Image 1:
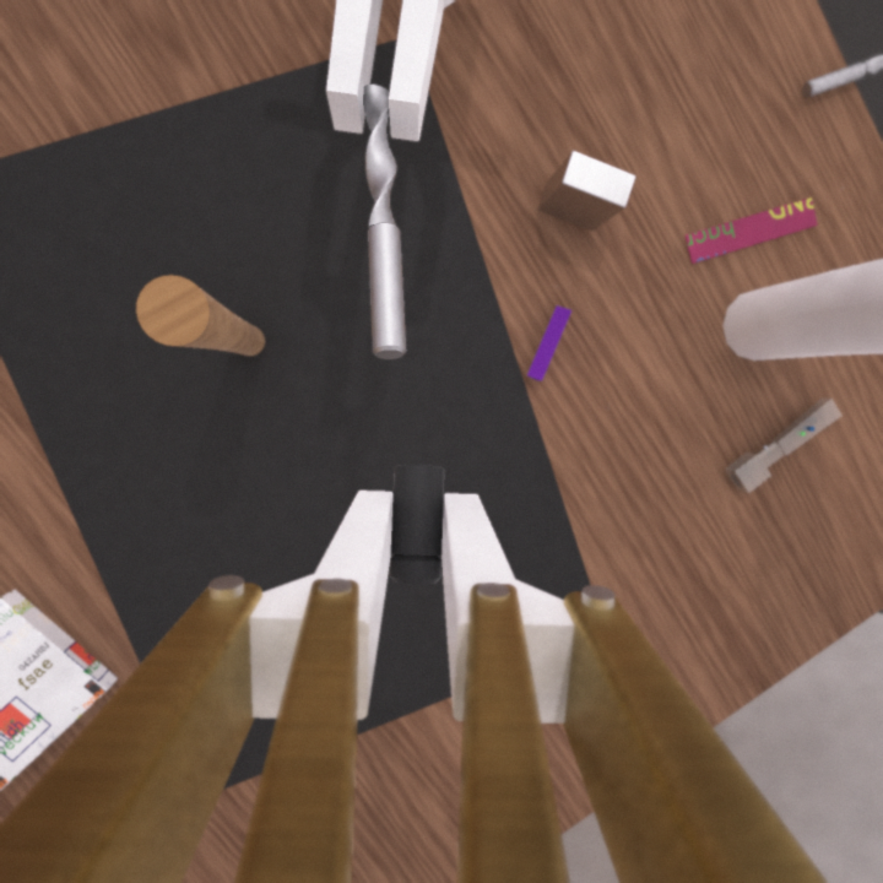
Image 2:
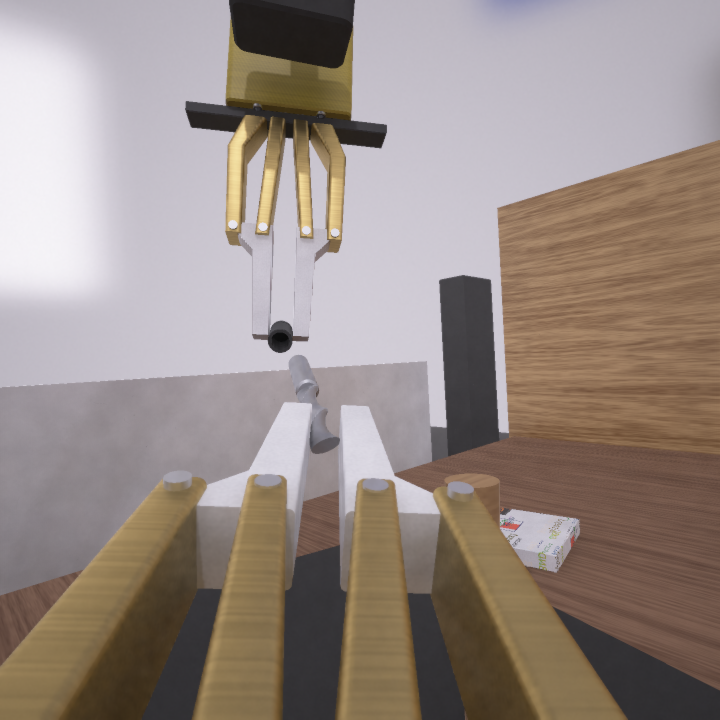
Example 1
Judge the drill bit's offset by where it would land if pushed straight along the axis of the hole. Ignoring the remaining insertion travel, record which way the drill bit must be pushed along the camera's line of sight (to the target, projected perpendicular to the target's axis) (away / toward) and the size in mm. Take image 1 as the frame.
Toward, 4 mm
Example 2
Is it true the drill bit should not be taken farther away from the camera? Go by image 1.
Yes
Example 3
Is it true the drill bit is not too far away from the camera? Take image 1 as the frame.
No
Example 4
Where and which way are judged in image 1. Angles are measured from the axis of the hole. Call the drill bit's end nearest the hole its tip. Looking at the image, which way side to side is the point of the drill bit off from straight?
Right
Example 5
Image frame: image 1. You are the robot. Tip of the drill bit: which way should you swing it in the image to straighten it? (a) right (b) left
b
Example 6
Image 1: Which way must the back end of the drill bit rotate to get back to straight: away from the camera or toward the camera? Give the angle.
Toward the camera, 2°
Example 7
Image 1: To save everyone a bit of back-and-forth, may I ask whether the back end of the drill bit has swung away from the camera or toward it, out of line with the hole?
Away
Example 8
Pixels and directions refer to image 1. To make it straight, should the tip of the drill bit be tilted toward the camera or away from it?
The tip should be tilted 2° away from the camera.
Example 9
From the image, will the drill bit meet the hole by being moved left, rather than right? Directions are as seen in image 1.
No
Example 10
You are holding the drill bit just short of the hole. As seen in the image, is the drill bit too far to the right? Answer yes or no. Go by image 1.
No
